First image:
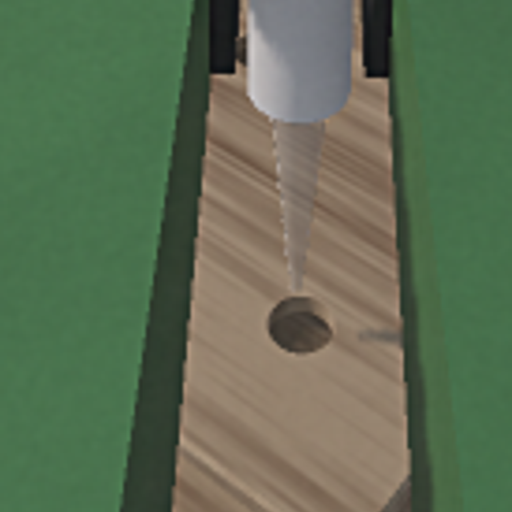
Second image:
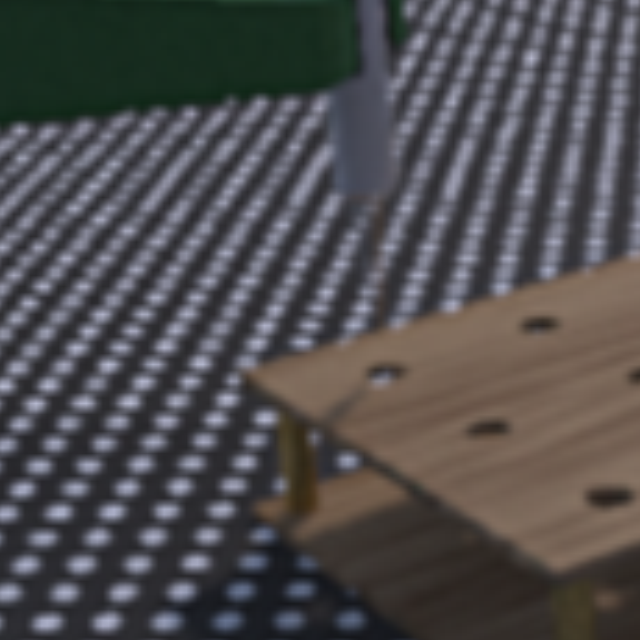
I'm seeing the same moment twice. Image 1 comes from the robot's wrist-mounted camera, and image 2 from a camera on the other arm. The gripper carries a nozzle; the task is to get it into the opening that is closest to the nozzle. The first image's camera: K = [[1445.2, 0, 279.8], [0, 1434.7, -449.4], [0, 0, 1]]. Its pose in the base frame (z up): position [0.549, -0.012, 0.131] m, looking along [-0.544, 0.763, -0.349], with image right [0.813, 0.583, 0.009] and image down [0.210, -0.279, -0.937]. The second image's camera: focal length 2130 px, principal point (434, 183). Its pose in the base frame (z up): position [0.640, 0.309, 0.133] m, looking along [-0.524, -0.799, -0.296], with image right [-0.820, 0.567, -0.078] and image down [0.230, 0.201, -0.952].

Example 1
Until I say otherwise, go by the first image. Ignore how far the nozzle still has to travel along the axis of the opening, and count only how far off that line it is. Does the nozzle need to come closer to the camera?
No.
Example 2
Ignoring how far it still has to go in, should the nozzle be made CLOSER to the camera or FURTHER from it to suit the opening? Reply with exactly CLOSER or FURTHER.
FURTHER
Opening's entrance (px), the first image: (301, 324)
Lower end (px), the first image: (295, 287)
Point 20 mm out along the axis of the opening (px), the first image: (304, 151)
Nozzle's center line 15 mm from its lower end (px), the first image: (298, 155)
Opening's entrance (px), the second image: (386, 372)
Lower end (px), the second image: (380, 336)
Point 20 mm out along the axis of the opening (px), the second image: (374, 239)
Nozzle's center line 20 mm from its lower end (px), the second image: (368, 202)
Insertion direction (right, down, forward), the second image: [0.08, 0.95, 0.30]
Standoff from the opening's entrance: 5.2 mm
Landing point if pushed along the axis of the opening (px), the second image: (383, 370)
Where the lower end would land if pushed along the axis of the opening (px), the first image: (295, 330)
